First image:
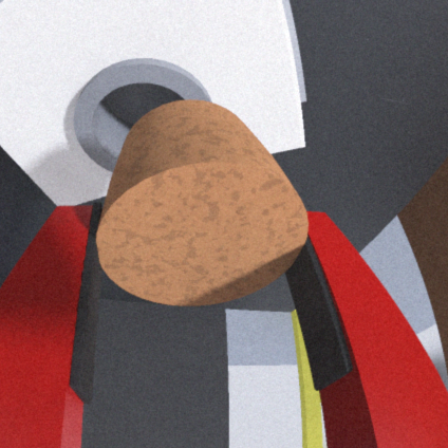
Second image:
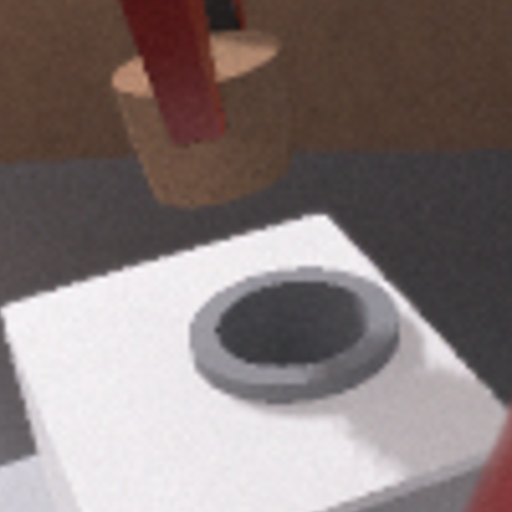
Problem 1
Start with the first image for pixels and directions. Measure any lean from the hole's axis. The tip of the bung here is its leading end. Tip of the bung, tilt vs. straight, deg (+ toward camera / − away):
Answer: -6°

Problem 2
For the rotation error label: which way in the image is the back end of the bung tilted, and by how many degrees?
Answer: Right, 3°

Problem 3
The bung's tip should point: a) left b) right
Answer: b

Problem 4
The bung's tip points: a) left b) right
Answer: a

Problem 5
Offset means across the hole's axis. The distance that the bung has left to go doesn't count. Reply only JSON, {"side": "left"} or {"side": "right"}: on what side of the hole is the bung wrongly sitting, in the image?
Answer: {"side": "right"}

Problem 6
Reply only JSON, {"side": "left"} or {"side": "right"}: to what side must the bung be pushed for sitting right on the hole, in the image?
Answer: {"side": "left"}

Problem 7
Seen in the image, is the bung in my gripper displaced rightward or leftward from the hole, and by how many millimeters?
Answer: Rightward, 10.2 mm

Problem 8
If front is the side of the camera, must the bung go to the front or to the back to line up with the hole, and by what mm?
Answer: To the back, 10.9 mm.

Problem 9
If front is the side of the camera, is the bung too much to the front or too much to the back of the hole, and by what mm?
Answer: Too much to the front, 10.9 mm.
